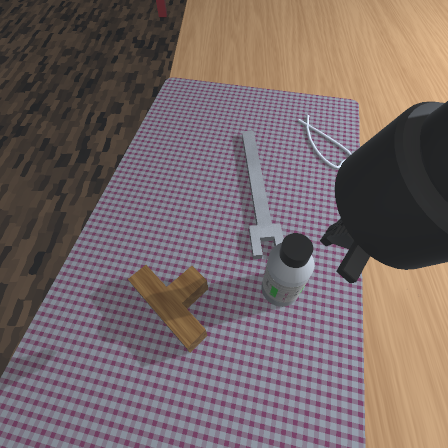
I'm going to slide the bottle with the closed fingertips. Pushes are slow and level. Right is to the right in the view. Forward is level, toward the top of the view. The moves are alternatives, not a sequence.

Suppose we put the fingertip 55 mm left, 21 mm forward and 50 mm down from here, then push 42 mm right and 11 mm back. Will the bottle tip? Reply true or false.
true

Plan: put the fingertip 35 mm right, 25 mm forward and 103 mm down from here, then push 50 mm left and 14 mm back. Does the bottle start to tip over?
No
